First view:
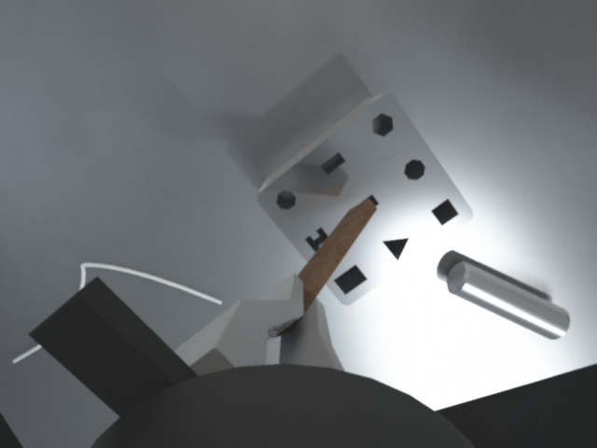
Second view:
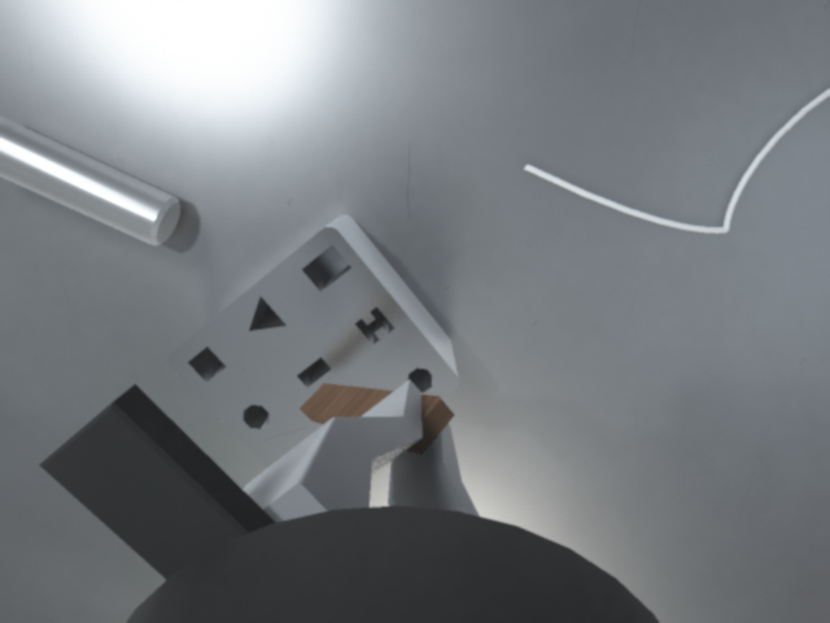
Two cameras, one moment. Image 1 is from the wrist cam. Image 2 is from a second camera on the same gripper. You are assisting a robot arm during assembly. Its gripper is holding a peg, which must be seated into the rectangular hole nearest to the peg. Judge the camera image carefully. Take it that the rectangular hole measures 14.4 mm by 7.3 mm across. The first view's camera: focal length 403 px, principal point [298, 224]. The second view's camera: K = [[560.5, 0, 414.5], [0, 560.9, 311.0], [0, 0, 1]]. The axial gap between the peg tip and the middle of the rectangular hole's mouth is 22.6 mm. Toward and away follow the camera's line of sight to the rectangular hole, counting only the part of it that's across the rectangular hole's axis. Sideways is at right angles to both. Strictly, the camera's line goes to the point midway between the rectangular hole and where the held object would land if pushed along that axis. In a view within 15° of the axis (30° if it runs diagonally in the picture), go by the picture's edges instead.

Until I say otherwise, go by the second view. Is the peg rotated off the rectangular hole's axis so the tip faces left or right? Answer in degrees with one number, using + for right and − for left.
-18

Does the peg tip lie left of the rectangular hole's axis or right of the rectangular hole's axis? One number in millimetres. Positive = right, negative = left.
6.1

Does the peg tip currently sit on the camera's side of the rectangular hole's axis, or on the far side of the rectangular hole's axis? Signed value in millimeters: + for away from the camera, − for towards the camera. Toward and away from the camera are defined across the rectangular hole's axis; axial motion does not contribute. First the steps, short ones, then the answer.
The second view: tip at [317, 401], rectangular hole at [314, 372]
The first view: tip at [363, 208], rectangular hole at [365, 206]
Let g be the gap along the axis, d the offset away from the second view's camera, and s the offset to the right in the second view
s ≈ 6.1 mm
In the second view it looks 10.2 mm out along the axis: 0.4 g + 0.92 d - 0.03 s = 10.2
In the first view it looks 0.3 mm out along the axis: 0.27 g - 0.45 d - 0.85 s = 0.3
Solving: g = 22.7 mm, d = 1.4 mm
So: 1.4

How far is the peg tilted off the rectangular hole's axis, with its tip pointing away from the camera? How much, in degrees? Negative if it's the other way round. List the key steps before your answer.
Tip at [317, 401]
50 mm back along its center line: [365, 411]
If it were straight, that would be at [290, 466]
The difference has a component of 65.4 px towards the camera
At about 2.79 px/mm, that's 65.4 / 2.79 = 23.4 mm
Its back end leans asin(23.4 / 50) = 28° that way, so its tip points away from the camera
So: 28
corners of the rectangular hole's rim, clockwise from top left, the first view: [352, 208], [372, 194], [379, 203], [359, 218]
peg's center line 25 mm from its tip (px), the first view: [345, 232]
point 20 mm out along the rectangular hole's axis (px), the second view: [305, 390]
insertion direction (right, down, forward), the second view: [0.00, -0.26, 0.97]
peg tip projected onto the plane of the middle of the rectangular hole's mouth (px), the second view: [325, 380]
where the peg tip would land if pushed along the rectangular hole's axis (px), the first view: [357, 199]
